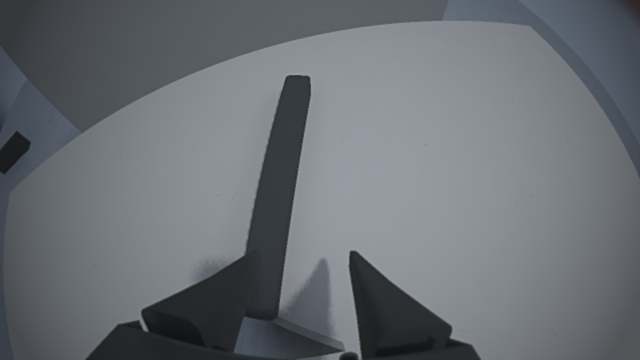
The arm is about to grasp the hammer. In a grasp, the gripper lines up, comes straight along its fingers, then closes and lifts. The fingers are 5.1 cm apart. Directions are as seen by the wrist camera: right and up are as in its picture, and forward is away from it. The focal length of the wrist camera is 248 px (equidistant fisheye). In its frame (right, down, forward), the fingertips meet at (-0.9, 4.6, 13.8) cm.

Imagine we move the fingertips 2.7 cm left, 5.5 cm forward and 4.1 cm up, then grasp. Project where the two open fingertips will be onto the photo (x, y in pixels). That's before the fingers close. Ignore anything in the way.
(243, 186) and (306, 186)

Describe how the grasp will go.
It swings in the fingers, since they grip too far from its center of mass.
